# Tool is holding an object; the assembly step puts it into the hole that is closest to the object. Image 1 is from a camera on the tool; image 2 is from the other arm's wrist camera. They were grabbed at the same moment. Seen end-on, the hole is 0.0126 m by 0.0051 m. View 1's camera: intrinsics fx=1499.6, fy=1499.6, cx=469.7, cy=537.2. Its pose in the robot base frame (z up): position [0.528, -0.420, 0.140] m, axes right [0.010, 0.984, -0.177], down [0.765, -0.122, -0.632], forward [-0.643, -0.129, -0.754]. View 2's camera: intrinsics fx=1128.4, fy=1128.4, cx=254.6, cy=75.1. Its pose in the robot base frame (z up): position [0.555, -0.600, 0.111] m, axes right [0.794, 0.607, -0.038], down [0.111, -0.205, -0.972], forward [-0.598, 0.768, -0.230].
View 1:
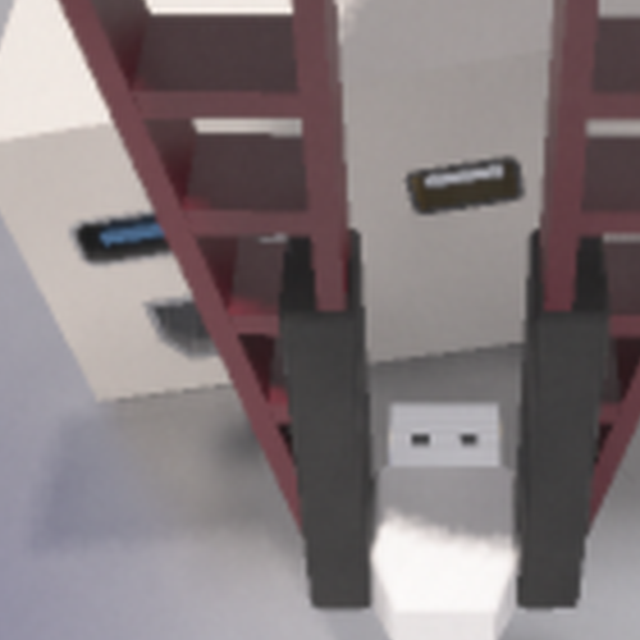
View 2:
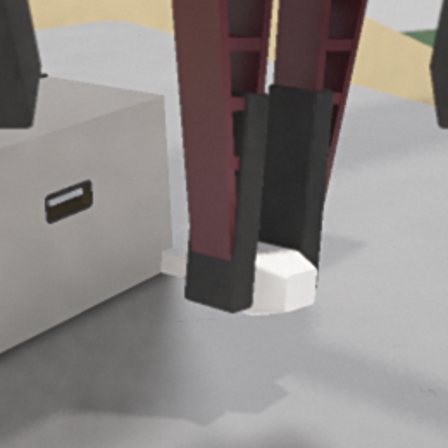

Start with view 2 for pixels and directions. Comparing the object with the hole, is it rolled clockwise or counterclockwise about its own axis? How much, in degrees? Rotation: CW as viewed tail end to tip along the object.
Clockwise, 11.0°
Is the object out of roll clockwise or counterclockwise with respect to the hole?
Clockwise
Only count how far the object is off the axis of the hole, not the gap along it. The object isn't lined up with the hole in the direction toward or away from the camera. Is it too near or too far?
Too near
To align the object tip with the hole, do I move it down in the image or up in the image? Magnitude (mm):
Up, 5 mm
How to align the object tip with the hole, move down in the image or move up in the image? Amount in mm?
Up, 5 mm
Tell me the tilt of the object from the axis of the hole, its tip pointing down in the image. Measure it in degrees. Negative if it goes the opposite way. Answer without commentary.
0.0
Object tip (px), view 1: (444, 416)
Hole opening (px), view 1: (465, 186)
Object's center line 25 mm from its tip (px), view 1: (444, 594)
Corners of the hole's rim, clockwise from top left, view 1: (411, 177), (512, 161), (518, 195), (419, 210)
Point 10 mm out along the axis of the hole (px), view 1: (466, 237)
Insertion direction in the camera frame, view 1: [-0.01, -0.77, 0.64]
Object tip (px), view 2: (180, 256)
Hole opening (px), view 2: (69, 201)
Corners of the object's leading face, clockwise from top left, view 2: (161, 250), (200, 241), (198, 263), (159, 272)
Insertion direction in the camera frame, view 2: [-0.79, -0.11, 0.60]
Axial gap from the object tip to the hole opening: 35 mm
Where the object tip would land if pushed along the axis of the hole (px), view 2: (59, 223)
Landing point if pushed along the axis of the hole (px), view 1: (445, 216)
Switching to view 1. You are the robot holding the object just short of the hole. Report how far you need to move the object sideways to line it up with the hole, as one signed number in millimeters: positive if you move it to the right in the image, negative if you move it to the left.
+3 mm
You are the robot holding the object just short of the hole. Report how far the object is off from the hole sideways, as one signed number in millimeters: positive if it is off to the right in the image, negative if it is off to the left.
-3 mm
